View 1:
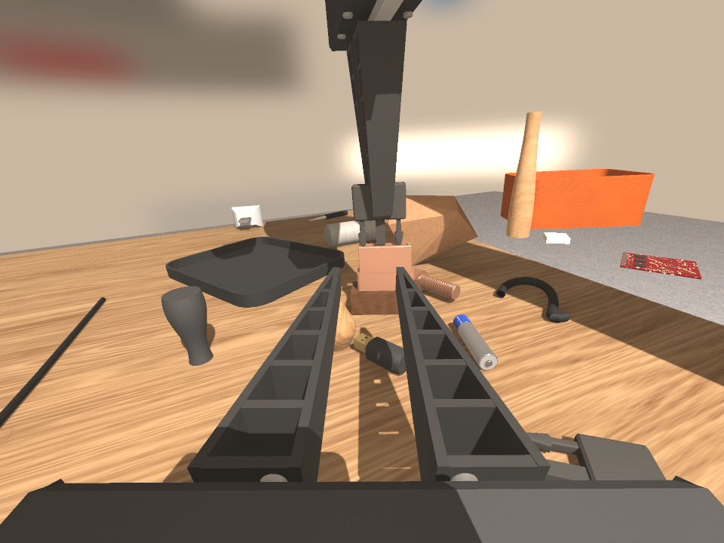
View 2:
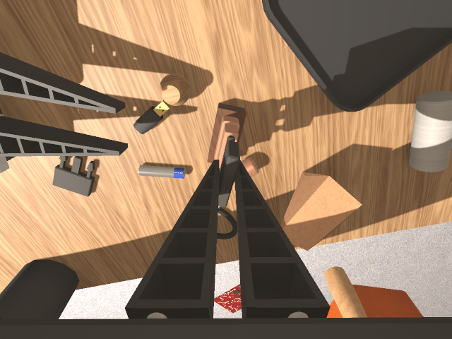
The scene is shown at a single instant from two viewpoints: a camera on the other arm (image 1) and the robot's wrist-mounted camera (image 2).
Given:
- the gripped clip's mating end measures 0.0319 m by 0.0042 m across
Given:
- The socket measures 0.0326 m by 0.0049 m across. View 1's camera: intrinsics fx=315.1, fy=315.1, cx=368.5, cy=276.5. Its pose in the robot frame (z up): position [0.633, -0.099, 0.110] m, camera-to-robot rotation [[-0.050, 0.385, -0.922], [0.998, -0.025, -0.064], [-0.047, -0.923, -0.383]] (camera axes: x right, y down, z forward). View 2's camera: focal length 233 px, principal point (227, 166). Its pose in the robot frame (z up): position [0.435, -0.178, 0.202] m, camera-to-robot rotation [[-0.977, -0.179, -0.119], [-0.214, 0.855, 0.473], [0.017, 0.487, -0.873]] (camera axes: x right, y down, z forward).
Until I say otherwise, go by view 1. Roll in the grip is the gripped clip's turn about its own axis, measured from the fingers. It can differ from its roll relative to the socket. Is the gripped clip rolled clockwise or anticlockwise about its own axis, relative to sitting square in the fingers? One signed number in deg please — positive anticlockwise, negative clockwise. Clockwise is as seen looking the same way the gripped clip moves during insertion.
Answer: -13
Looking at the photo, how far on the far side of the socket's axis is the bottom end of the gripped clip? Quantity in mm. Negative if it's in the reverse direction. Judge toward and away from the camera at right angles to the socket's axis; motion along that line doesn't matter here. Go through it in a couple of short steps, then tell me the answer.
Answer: View 1: leading end at (381, 244), socket at (384, 244)
View 2: leading end at (227, 153), socket at (226, 156)
Let g be the gap along the axis, d the offset away from view 1's camera, and s the offset to the right in view 1
s ≈ -2.5 mm
In view 1 it looks 0.3 mm out along the axis: 0.96 g + 0.29 d = 0.3
In view 2 it looks 0.6 mm across the axis (right is positive): 0.98 d - 0.22 s = 0.6
Solving: g = 0.3 mm, d = 0.1 mm
=> 0.1
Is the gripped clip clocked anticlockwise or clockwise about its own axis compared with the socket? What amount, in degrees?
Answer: 1° clockwise
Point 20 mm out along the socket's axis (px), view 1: (383, 216)
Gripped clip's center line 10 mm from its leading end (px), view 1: (380, 230)
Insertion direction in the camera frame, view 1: [0.05, 0.92, 0.38]
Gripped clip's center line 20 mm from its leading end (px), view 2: (227, 166)
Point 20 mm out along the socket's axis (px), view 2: (226, 169)
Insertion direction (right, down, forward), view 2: [-0.02, -0.49, 0.87]
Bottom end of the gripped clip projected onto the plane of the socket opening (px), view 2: (227, 153)
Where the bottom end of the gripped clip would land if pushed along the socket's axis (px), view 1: (381, 244)
